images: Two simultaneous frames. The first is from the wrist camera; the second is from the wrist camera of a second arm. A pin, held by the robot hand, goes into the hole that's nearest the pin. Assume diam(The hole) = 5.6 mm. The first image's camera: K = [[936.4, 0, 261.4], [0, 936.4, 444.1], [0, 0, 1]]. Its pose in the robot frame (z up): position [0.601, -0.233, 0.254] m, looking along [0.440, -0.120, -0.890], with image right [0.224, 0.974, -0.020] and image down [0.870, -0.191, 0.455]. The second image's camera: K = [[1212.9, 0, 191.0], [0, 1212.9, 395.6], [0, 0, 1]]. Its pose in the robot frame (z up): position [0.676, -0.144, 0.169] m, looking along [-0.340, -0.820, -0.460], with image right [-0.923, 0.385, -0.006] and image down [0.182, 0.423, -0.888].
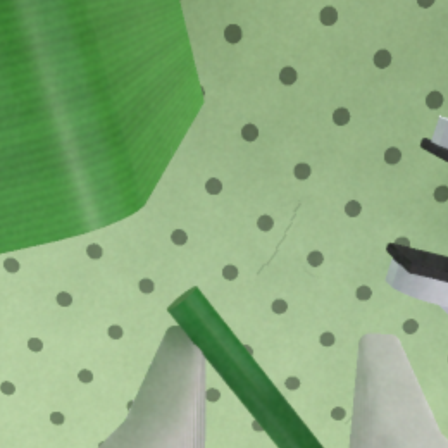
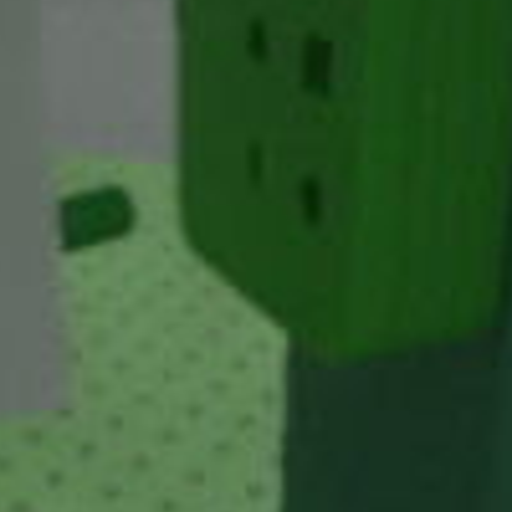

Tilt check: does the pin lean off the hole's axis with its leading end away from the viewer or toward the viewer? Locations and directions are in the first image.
away
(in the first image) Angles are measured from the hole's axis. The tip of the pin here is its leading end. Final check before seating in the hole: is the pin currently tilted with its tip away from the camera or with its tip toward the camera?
It is tilted with its tip 7° away from the camera.
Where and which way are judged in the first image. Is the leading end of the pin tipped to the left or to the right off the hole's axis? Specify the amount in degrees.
left, 23 deg
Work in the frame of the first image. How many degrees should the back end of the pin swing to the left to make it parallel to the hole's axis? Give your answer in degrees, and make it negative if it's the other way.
23
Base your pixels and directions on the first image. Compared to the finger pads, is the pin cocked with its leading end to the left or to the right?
left
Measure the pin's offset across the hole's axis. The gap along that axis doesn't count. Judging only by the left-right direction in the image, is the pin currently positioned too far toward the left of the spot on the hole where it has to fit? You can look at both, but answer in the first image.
No
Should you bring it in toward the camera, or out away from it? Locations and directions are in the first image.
Out away from it
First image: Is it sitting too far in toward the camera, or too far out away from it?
Too far in toward the camera
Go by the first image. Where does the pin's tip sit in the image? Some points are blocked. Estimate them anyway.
[181, 298]
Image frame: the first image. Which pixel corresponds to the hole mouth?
[127, 130]
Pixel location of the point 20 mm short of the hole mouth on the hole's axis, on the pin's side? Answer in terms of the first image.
[168, 276]
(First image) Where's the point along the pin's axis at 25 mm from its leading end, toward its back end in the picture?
[288, 431]
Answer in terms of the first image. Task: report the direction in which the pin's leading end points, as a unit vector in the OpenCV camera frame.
[-0.60, -0.74, -0.32]
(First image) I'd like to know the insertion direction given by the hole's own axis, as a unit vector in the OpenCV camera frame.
[-0.22, -0.87, -0.44]
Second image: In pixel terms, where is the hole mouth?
[311, 201]
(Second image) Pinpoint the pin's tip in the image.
[117, 211]
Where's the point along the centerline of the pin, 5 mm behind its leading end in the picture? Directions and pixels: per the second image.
[80, 221]
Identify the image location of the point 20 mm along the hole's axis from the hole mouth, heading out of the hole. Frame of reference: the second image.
[139, 225]
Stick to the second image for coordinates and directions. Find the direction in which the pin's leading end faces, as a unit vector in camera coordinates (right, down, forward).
[0.69, -0.30, 0.66]
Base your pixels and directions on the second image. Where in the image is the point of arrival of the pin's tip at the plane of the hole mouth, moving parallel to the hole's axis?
[318, 183]
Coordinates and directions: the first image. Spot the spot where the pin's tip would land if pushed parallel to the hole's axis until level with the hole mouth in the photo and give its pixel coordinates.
[135, 131]
